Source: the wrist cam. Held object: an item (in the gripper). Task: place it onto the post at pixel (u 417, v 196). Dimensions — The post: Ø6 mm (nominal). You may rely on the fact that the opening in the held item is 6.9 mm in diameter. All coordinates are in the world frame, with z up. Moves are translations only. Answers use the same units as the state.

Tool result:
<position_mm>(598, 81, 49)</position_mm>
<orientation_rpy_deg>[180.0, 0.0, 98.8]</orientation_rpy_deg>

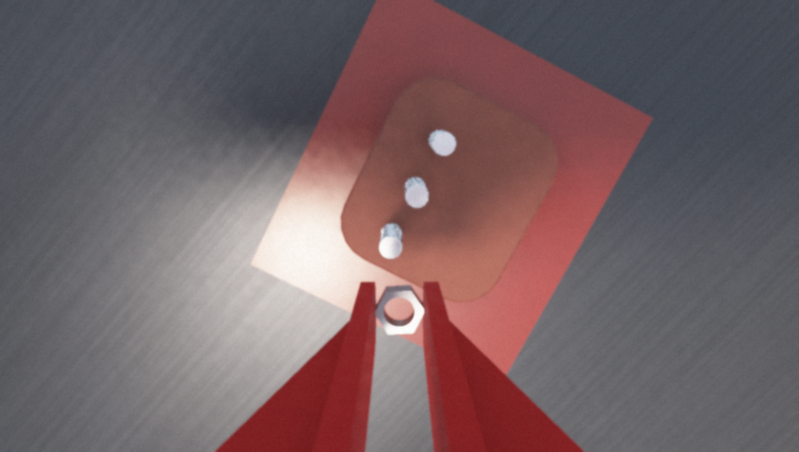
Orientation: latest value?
[180.0, 0.0, 98.8]
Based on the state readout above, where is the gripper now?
(598, 81, 49)
